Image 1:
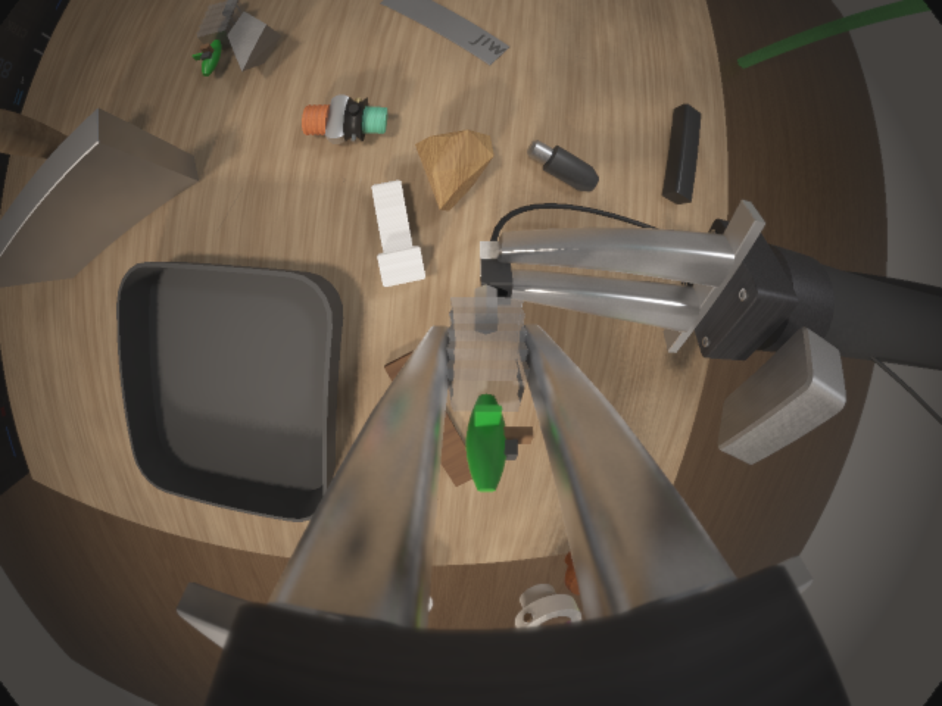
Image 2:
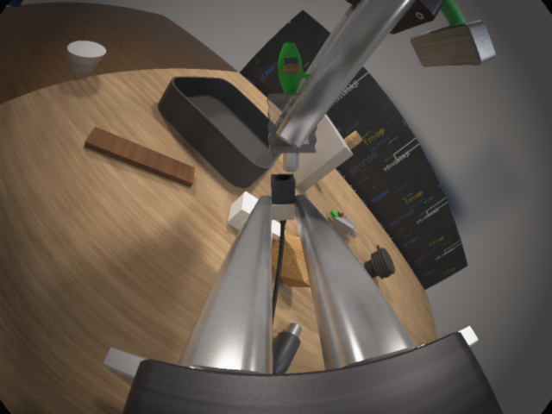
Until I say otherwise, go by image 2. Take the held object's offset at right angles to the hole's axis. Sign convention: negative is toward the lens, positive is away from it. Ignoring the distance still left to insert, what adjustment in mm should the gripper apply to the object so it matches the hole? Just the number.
-4.6

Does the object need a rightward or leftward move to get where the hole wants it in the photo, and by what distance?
Leftward, 4.5 mm

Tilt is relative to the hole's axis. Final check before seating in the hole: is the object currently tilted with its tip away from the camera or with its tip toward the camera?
It is tilted with its tip 2° toward the camera.

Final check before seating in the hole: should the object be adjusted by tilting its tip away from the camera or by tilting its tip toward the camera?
It should be adjusted by tilting its tip 2° away from the camera.

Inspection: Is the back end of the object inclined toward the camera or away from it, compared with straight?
The back end is inclined 2° away from the camera.
